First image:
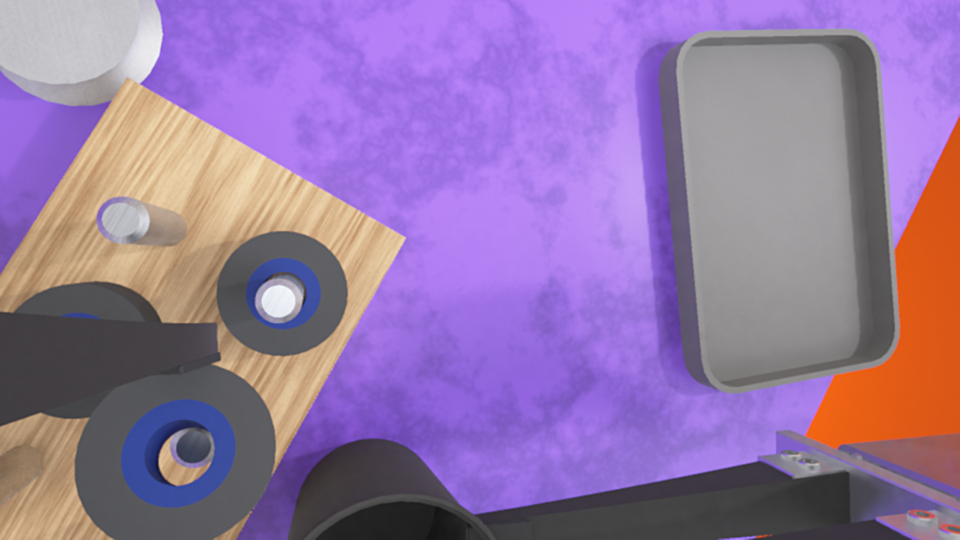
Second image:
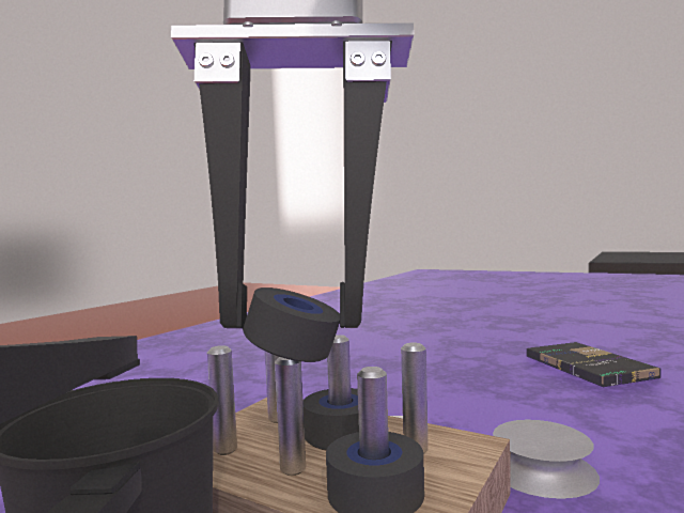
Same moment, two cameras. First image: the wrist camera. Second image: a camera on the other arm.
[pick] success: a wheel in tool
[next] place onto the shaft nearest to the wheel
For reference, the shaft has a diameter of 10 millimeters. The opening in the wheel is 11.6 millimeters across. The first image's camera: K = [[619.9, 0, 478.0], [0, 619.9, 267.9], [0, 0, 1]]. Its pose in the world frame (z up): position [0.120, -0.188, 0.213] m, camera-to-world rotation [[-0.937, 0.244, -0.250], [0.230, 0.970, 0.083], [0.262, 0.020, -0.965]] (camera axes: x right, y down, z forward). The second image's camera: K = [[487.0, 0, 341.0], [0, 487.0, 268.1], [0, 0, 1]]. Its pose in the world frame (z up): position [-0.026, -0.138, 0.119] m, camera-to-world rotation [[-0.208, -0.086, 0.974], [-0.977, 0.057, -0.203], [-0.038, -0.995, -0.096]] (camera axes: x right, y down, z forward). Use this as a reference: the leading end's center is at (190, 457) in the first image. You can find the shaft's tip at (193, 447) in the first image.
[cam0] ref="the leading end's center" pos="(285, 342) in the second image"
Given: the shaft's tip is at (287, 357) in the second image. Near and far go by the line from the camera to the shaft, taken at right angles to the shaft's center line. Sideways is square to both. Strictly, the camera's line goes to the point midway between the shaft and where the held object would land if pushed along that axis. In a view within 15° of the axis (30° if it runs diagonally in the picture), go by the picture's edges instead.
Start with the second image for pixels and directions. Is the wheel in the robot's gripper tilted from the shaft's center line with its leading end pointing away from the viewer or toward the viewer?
away
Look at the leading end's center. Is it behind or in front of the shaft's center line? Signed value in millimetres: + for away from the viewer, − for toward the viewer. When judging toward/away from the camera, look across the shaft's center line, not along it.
-0.3
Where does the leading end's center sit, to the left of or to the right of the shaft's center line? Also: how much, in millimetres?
left, 0.4 mm
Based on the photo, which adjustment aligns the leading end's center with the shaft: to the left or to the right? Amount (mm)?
right, 0.4 mm
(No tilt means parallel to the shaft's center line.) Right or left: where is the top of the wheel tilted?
right
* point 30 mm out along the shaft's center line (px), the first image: (161, 500)
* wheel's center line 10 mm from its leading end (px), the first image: (184, 454)
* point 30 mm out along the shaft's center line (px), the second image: (283, 278)
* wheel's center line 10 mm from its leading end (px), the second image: (293, 318)
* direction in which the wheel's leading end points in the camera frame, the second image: [-0.31, 0.94, 0.15]
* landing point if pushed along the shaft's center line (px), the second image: (286, 357)
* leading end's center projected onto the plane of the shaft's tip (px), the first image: (195, 448)
